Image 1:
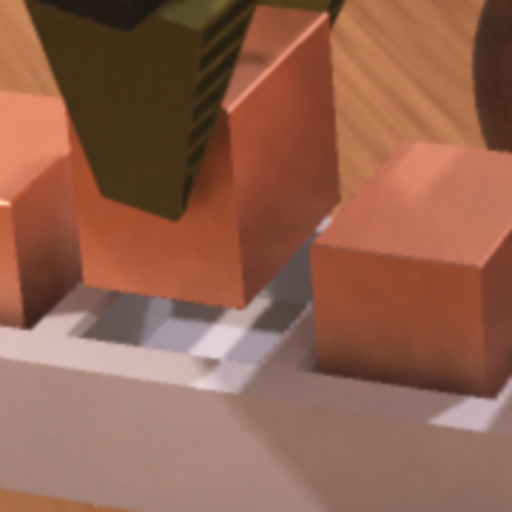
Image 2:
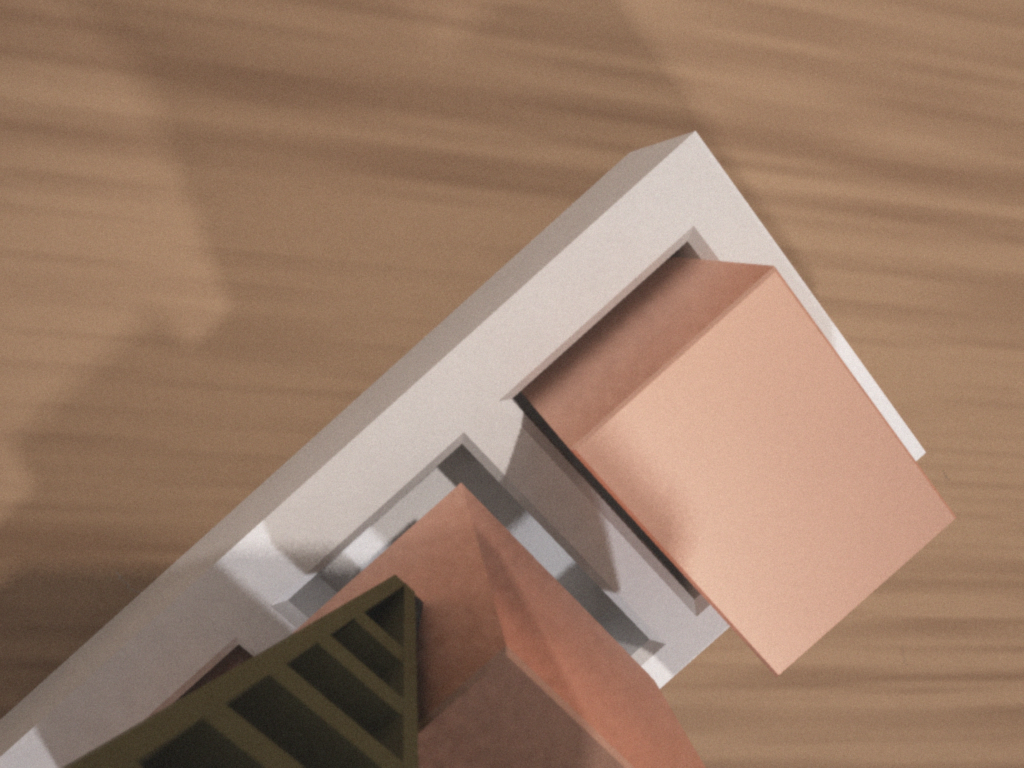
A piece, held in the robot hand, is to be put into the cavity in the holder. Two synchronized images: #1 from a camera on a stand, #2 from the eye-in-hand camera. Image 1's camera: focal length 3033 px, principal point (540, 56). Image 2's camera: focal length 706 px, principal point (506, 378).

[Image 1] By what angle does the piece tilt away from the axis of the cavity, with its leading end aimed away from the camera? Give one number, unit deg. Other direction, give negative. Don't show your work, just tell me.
0.3
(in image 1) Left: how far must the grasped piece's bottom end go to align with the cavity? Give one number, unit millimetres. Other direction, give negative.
-0.1
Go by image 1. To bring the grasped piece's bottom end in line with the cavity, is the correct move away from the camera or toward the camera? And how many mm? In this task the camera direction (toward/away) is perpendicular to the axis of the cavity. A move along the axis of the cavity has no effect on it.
1.3 mm away
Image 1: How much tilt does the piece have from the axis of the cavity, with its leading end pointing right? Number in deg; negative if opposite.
-0.3
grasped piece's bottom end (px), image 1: (215, 244)
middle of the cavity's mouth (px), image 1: (220, 285)
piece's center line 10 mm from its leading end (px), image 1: (211, 195)
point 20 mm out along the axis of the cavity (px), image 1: (211, 188)
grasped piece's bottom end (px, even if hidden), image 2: (479, 658)
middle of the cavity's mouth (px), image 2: (479, 626)
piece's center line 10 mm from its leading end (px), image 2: (489, 703)
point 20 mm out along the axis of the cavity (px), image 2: (499, 710)
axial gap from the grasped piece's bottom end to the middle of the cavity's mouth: 9.2 mm
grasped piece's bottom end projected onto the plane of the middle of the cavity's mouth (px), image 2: (472, 623)
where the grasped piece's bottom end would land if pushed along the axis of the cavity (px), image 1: (219, 288)
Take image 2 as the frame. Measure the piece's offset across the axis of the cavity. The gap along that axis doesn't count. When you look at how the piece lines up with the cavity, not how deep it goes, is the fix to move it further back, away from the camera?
Yes
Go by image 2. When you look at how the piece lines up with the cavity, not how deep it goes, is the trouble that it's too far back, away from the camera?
No
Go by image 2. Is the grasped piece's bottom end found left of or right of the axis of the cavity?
left
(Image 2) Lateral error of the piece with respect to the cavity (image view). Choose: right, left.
Left
